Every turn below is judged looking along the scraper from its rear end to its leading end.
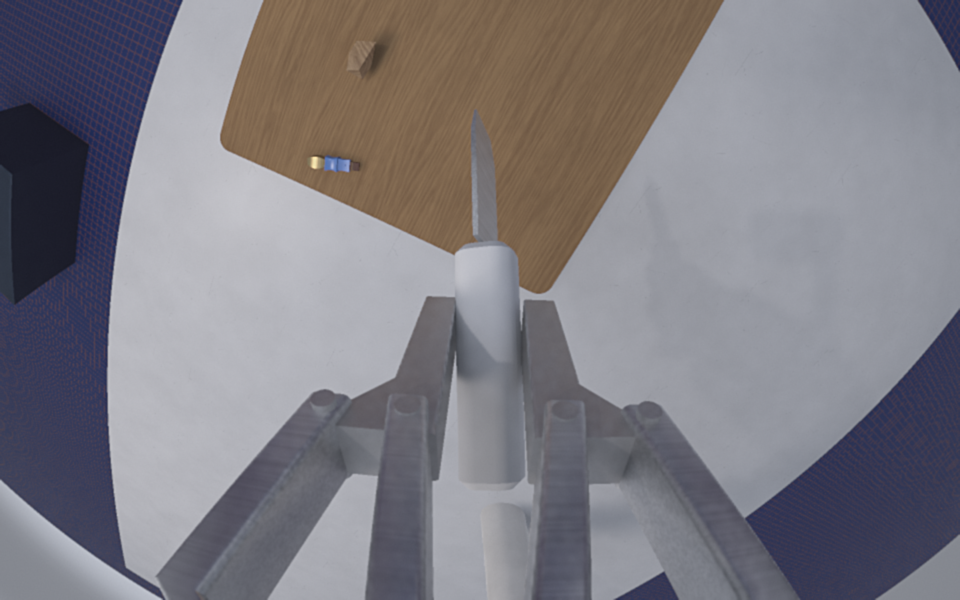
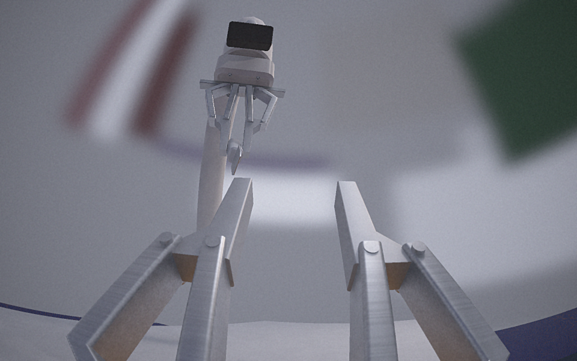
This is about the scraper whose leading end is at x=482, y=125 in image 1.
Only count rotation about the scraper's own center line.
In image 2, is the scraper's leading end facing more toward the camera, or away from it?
Toward
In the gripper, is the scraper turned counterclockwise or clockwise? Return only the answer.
Counterclockwise
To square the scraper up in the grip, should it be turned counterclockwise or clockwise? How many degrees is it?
13° clockwise
